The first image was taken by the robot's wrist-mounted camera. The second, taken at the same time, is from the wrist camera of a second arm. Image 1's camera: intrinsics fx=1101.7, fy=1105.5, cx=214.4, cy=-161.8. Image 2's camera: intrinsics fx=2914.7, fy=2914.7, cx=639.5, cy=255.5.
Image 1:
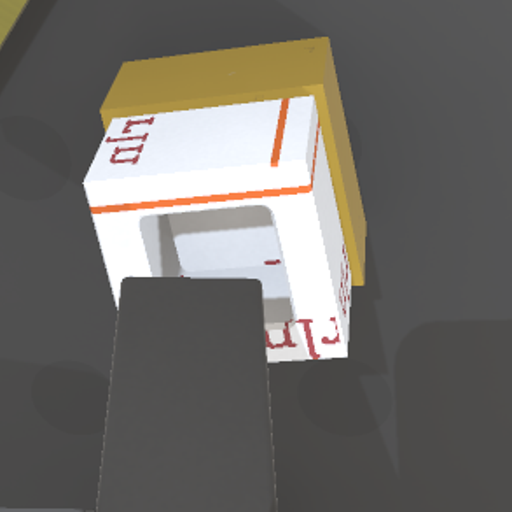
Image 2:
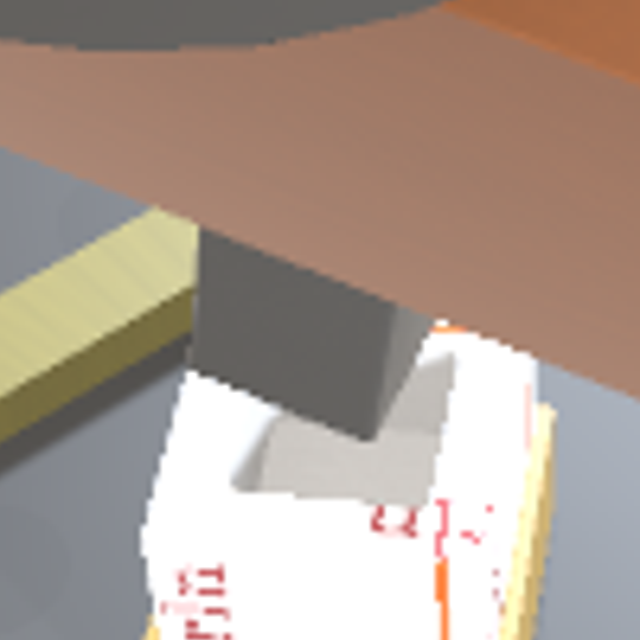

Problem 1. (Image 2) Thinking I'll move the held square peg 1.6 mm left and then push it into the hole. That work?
Not yet. That move goes the wrong way. Tilt the held square peg's rear end 7° left and 6° to the far side, pivoting on its tip. Roll it 14° counterclockwise, as seen from its rear end. Shift the held square peg 1.6 mm right. Then push it straight in.
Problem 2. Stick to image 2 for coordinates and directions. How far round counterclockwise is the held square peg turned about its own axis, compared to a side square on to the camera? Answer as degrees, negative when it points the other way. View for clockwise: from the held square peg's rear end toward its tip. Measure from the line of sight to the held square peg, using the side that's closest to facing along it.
-18
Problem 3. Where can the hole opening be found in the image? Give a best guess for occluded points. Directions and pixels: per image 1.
(215,272)
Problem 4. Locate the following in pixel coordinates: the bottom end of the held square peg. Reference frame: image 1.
(190,329)
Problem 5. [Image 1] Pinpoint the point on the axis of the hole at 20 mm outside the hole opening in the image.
(188,389)
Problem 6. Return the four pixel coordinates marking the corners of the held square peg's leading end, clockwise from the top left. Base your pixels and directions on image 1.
(129,277), (253,279), (249,378), (129,377)
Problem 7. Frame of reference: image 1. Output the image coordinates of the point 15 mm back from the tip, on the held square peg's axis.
(188,432)
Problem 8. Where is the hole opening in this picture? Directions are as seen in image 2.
(344,415)
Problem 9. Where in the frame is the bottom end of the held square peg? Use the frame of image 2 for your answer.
(318,340)
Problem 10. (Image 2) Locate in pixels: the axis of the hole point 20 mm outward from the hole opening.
(330,258)
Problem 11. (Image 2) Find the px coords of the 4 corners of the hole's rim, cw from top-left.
(264,329), (459,347), (429,505), (224,485)
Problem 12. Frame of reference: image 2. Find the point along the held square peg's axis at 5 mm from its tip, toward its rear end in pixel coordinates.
(323,305)
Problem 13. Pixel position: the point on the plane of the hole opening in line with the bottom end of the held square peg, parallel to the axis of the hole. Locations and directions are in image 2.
(326,415)
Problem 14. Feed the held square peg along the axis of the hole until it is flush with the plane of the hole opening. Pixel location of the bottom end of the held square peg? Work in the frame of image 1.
(204,275)
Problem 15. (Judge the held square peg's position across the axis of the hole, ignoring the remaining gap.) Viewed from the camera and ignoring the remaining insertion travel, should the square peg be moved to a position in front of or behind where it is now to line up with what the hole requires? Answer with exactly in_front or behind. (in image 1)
in_front
